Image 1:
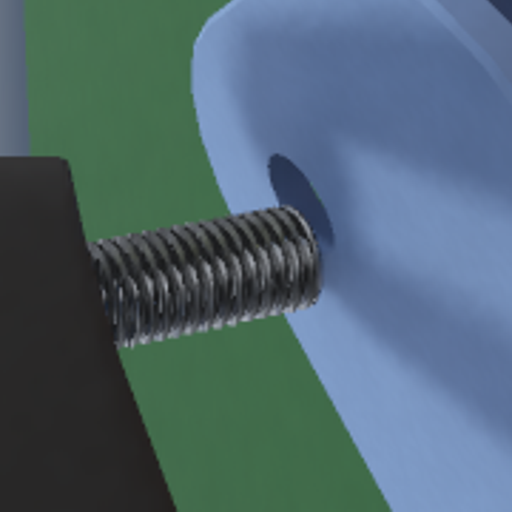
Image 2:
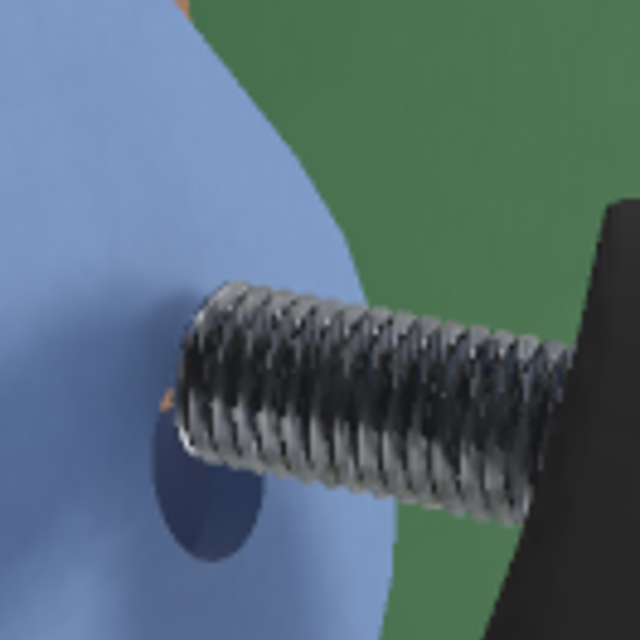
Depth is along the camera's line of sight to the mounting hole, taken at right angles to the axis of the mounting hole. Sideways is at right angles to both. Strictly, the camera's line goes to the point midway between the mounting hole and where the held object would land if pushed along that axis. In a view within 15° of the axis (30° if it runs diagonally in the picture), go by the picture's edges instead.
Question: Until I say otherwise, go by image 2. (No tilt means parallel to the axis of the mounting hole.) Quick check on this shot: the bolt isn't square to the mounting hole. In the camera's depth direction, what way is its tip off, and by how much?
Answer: Toward the camera, 7°

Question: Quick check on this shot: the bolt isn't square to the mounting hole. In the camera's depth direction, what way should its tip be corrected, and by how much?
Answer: Away from the camera, 7°

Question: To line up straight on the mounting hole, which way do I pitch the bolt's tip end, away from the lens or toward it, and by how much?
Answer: Away from the lens, 7°

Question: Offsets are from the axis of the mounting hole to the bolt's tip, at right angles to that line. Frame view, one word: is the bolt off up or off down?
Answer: up

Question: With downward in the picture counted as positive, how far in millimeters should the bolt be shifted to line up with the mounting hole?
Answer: +3.0 mm

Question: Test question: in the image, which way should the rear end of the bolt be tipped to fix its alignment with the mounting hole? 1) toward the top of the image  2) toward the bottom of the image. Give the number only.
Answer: 1

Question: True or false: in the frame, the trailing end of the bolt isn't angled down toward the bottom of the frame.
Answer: False
